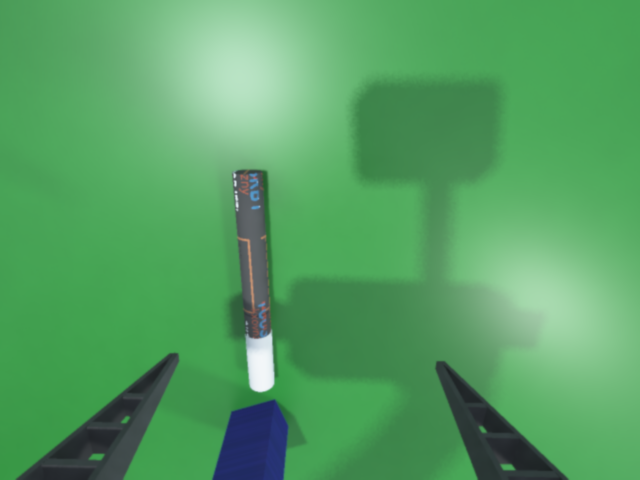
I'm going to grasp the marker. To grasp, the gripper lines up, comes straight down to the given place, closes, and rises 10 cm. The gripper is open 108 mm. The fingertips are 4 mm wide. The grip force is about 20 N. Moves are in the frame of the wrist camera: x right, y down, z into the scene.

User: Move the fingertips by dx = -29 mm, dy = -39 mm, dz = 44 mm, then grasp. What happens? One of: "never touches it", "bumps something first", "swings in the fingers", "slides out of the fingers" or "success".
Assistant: never touches it
